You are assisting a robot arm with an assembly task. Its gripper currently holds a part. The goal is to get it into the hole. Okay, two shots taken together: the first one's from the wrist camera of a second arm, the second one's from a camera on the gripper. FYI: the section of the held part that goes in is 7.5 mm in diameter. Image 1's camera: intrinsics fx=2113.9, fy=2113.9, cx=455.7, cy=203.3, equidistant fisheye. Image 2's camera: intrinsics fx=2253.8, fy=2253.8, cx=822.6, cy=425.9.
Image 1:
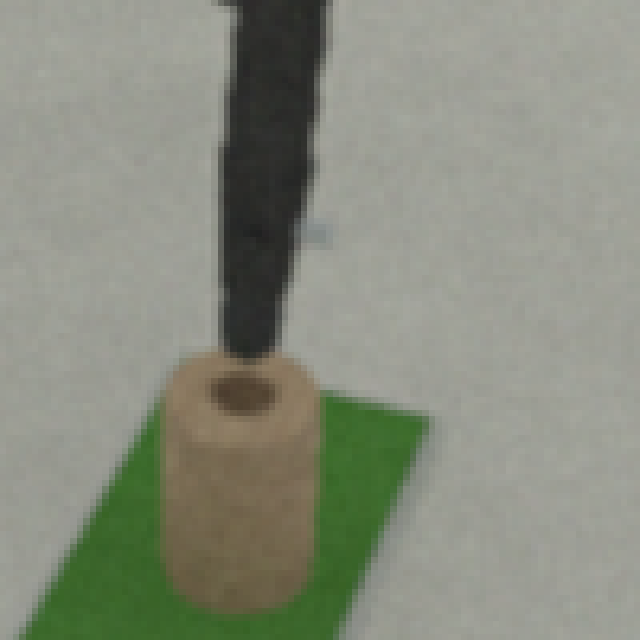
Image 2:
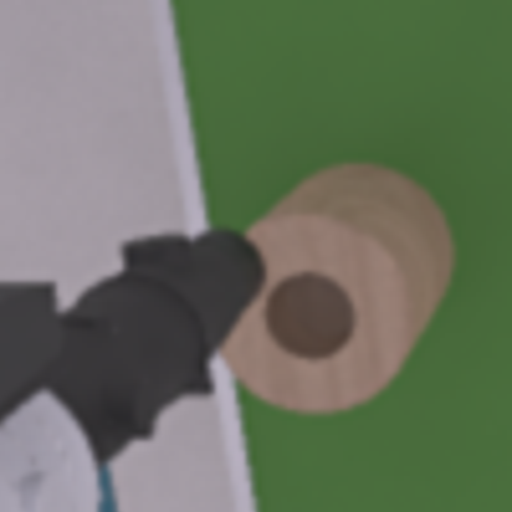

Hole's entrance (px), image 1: [243, 392]
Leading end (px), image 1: [248, 347]
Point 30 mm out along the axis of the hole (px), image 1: [250, 189]
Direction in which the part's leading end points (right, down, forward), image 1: [-0.13, 0.81, 0.57]
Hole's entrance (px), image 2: [310, 316]
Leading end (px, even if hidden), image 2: [228, 266]
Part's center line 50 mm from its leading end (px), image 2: [21, 439]
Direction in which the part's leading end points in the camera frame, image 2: [0.02, -0.30, 0.96]
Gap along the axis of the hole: 14.3 mm
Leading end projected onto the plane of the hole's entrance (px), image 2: [263, 233]
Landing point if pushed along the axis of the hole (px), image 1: [245, 441]

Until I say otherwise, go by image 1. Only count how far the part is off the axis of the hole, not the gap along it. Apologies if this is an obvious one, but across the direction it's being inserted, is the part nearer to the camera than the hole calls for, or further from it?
nearer

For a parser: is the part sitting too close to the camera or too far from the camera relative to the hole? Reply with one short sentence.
It is too close to the camera.

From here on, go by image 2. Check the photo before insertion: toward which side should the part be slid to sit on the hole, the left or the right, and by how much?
The right, 3.8 mm

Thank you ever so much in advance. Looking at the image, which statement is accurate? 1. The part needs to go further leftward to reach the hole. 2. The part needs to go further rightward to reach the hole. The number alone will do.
2
